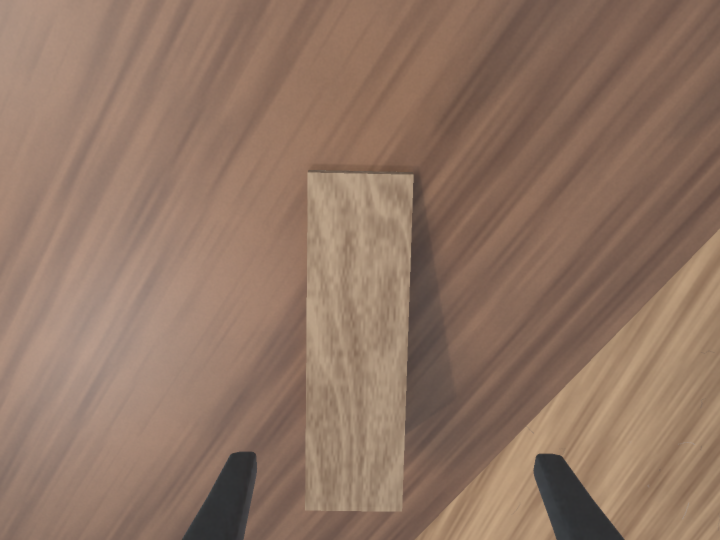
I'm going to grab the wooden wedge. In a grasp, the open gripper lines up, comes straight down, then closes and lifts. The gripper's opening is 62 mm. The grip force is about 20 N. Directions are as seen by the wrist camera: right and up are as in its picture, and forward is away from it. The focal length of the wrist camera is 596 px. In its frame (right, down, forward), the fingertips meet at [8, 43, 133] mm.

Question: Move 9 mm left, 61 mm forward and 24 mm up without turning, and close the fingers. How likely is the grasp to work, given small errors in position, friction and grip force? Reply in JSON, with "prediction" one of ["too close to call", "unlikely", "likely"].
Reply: {"prediction": "too close to call"}

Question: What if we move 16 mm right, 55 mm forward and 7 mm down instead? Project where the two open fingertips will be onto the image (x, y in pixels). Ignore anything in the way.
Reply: [338, 426] and [534, 427]

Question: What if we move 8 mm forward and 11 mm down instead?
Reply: [262, 498] and [524, 499]
